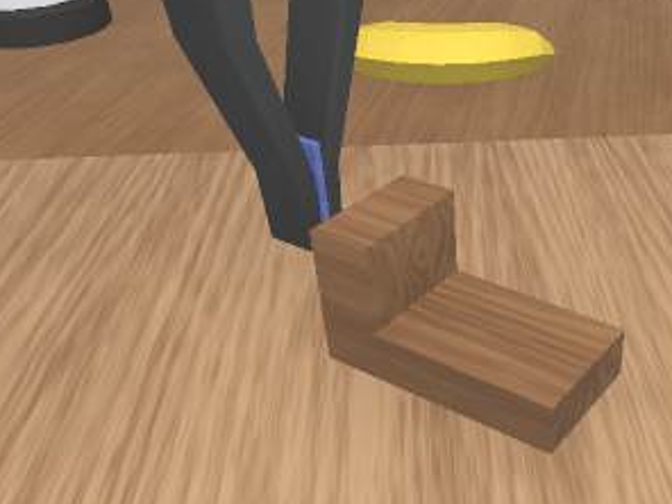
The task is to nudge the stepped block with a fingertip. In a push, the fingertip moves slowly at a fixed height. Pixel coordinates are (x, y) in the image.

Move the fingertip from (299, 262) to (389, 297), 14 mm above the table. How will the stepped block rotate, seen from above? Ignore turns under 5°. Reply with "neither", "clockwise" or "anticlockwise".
neither
